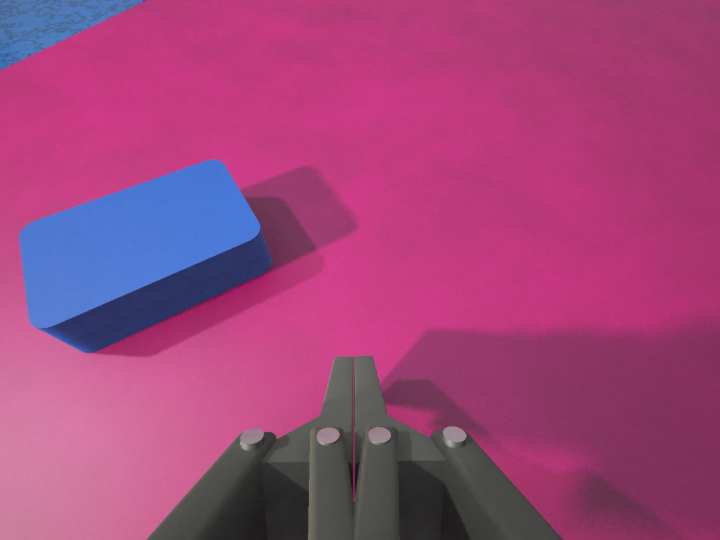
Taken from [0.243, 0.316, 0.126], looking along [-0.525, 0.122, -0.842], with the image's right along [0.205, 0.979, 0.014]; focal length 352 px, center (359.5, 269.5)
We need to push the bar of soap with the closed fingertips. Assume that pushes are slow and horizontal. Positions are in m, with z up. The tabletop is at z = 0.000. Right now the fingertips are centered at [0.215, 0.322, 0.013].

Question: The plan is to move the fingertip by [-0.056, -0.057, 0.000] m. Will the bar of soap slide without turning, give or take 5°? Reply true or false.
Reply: true
